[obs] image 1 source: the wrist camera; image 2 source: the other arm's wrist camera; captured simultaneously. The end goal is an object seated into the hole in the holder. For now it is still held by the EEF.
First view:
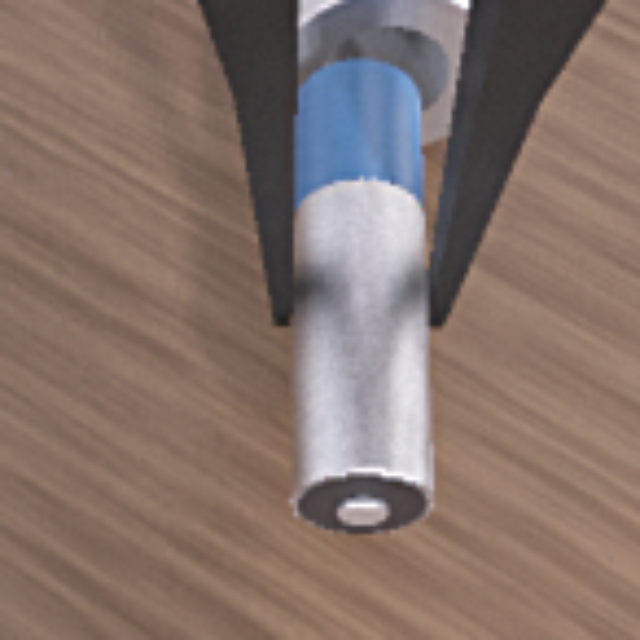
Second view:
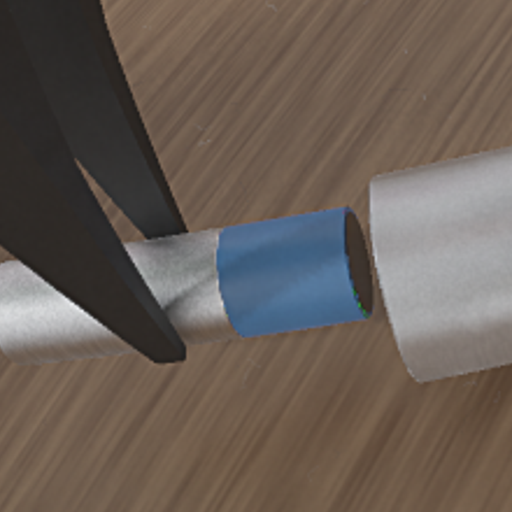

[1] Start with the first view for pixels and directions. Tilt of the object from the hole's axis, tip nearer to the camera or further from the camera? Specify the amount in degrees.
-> further, 0.4 deg
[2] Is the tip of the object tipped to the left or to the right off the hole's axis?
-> right
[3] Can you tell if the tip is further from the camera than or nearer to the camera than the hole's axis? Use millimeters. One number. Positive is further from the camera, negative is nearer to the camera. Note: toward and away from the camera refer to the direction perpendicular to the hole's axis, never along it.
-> -0.8
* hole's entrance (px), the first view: [385, 77]
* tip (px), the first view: [357, 105]
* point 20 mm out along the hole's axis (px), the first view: [393, 186]
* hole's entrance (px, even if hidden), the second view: [395, 279]
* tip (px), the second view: [360, 262]
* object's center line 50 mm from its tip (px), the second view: [85, 304]
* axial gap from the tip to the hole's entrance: 5.3 mm
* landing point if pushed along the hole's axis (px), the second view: [392, 255]
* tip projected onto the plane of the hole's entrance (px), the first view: [355, 77]
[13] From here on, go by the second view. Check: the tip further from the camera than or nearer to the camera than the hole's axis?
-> further
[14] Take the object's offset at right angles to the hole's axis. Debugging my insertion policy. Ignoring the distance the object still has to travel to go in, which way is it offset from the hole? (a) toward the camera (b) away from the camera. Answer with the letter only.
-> b
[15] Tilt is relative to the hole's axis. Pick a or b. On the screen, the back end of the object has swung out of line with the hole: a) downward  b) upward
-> b
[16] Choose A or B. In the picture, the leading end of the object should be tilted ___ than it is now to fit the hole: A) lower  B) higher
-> B
